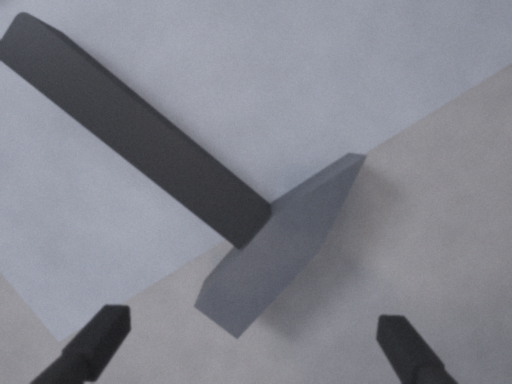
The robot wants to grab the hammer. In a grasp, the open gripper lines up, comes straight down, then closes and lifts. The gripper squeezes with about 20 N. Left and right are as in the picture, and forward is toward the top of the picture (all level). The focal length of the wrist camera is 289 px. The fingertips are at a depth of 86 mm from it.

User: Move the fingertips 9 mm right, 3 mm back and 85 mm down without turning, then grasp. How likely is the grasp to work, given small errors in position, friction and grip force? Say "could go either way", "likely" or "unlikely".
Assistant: could go either way

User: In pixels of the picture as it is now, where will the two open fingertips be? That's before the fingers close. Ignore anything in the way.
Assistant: (209, 236) and (333, 240)

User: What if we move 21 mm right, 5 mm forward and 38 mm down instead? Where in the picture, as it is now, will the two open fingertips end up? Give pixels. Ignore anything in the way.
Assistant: (218, 253) and (390, 259)

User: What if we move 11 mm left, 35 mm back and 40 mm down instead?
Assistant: (151, 335) and (311, 341)

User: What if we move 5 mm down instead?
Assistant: (137, 309) and (370, 318)

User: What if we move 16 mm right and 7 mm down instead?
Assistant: (190, 304) and (417, 312)

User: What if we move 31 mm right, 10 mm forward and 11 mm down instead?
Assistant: (236, 270) and (459, 279)

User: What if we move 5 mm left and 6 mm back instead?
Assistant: (116, 334) and (358, 344)

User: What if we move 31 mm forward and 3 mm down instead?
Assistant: (127, 215) and (380, 224)

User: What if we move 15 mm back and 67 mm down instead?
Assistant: (188, 267) and (325, 272)
